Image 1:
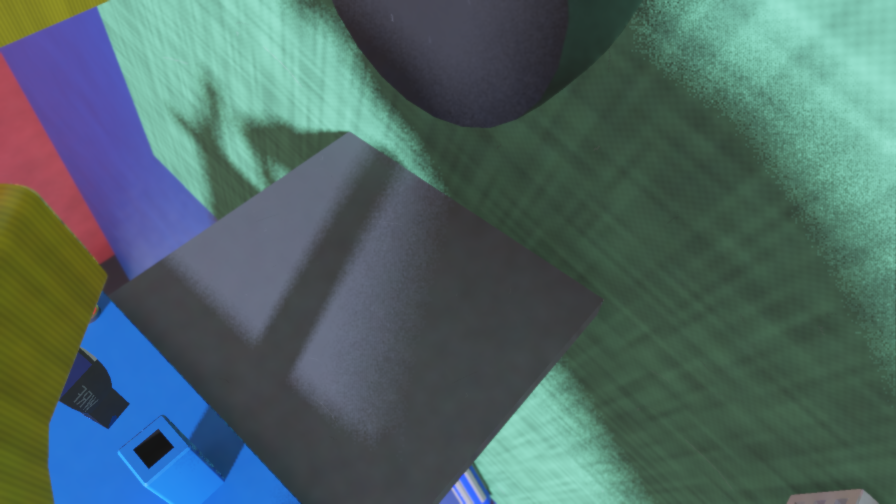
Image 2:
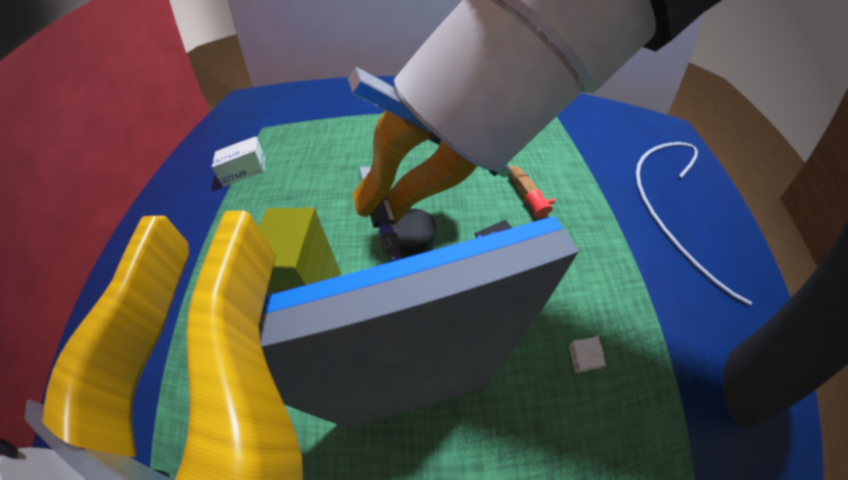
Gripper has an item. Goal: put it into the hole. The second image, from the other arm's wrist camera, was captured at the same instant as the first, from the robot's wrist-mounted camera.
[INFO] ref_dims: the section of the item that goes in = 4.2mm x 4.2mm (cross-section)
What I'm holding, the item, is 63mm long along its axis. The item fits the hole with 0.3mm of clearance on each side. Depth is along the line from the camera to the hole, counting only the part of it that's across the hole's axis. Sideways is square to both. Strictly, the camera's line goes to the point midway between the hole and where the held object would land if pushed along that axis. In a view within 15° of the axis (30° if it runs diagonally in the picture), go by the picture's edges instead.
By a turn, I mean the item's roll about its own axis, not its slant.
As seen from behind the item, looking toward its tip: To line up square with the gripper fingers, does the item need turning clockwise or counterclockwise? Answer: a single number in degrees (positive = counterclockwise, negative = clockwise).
25.6
